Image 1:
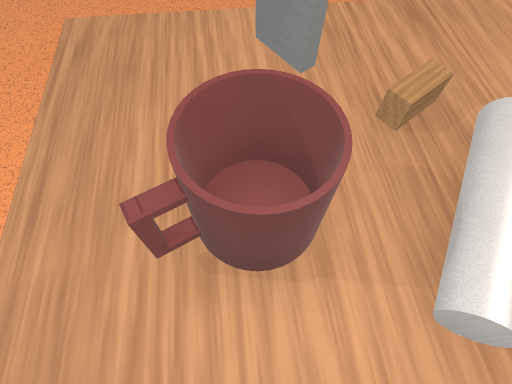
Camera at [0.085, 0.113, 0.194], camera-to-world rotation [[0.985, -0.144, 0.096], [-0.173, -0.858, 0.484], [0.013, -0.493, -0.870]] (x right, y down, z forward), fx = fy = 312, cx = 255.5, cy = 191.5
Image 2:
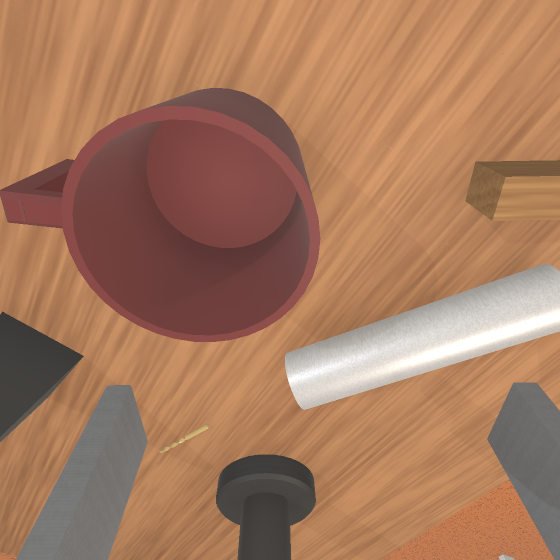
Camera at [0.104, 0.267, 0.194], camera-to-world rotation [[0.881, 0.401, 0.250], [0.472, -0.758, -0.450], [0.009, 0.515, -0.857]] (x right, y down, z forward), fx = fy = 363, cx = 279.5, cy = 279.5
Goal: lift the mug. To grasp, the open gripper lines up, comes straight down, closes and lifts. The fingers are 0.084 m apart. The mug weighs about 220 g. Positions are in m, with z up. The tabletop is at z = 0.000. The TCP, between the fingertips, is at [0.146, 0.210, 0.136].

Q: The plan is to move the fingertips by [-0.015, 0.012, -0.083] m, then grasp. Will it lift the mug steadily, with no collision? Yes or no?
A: Yes
